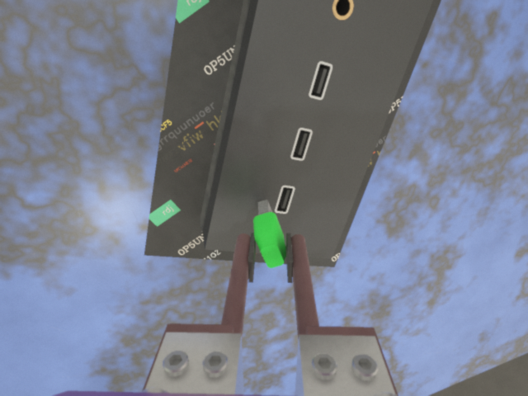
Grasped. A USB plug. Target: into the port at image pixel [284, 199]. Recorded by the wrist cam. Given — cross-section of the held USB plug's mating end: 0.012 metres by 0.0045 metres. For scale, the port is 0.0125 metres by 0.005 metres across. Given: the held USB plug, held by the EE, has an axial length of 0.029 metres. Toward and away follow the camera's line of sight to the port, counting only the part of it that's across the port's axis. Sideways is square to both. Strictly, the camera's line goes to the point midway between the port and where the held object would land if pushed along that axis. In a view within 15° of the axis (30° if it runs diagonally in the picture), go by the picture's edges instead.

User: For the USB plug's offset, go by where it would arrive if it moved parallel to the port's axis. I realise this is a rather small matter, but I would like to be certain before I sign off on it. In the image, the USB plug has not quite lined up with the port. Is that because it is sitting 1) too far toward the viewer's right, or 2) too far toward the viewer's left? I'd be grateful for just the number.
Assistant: 2
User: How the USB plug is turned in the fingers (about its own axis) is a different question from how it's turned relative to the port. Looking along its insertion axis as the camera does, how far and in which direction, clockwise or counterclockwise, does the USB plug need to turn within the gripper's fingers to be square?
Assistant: It needs to turn 18° clockwise in the fingers.
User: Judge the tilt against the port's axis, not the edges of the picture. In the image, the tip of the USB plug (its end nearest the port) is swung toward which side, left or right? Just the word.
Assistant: right
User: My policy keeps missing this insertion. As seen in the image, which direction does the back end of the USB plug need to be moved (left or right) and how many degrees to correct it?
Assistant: Right, 12 degrees
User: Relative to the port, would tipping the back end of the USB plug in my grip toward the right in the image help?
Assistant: Yes
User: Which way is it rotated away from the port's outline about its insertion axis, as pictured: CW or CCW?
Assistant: CCW
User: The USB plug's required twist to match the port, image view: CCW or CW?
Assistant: CW
